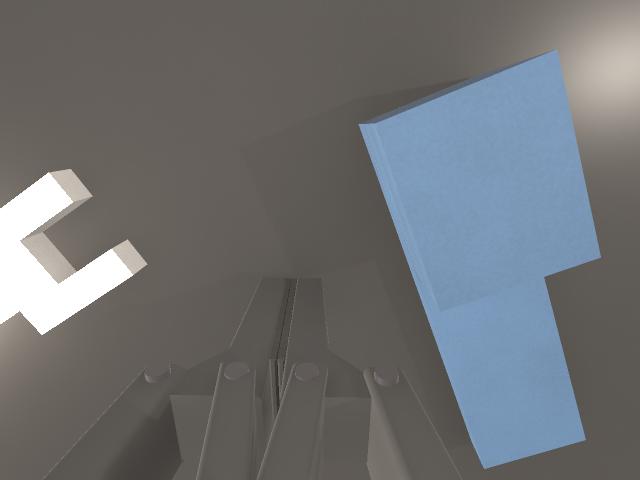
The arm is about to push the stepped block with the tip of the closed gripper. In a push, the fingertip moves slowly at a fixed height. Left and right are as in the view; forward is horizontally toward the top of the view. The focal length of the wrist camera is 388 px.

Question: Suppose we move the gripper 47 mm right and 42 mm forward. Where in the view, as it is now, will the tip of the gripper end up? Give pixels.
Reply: [462, 161]

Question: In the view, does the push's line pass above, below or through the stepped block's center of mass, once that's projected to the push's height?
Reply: Above it

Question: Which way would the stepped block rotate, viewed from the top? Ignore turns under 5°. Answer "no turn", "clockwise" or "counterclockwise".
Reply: clockwise

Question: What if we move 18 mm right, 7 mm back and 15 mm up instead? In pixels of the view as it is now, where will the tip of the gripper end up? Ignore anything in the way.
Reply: [355, 350]

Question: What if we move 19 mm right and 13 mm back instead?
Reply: [353, 340]

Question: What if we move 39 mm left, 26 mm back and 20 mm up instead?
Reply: [146, 417]

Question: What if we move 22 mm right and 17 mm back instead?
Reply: [364, 353]
